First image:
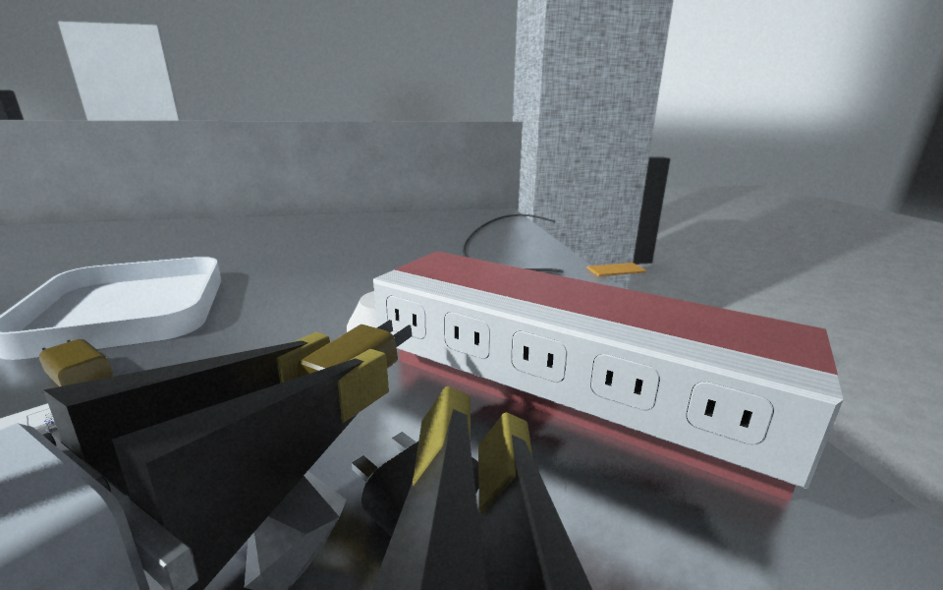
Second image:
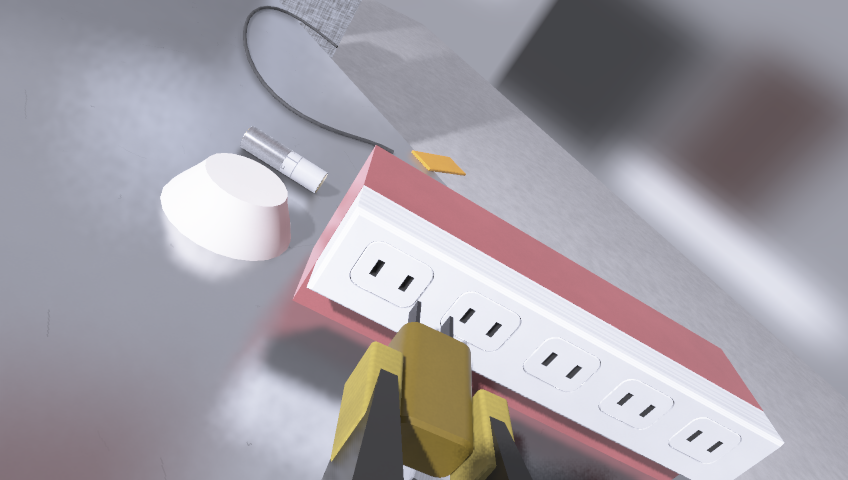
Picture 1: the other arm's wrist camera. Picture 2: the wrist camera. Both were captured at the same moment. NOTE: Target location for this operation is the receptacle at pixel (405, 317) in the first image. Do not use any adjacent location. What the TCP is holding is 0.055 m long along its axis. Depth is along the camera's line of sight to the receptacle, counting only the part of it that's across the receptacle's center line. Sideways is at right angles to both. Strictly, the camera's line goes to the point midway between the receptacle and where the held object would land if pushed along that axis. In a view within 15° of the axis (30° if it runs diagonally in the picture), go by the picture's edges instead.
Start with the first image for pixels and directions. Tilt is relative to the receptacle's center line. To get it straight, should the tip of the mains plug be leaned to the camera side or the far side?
Lean it 2° to the far side.
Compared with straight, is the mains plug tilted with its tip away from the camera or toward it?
It's tilted with its tip toward the camera.
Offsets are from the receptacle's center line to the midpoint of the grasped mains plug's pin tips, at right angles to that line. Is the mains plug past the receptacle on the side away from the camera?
No
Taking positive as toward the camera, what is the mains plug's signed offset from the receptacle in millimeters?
+15.1 mm
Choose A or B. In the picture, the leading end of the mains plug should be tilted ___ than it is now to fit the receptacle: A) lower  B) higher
A
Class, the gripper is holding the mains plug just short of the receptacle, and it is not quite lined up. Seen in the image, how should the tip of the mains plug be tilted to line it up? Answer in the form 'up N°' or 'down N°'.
down 3°
